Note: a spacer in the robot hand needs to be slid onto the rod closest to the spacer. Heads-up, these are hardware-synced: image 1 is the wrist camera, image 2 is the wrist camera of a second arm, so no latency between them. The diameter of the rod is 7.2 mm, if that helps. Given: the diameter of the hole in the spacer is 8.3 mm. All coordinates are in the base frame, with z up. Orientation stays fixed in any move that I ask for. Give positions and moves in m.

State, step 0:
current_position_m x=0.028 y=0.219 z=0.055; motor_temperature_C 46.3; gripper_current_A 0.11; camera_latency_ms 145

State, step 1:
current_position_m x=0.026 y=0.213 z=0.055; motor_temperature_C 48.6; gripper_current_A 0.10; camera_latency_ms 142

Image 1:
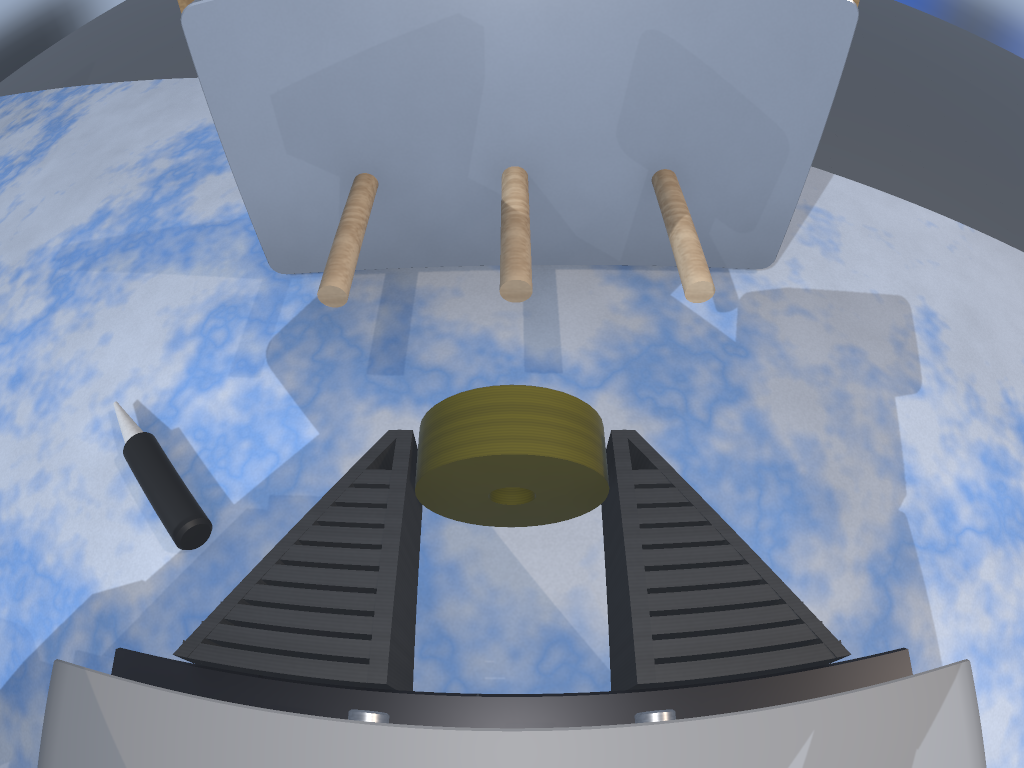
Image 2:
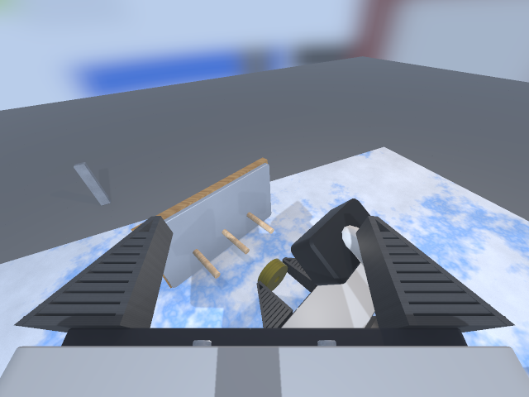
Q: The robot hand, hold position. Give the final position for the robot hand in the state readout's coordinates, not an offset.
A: x=0.026 y=0.213 z=0.055

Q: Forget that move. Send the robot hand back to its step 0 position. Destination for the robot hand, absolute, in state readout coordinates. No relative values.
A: x=0.028 y=0.219 z=0.055
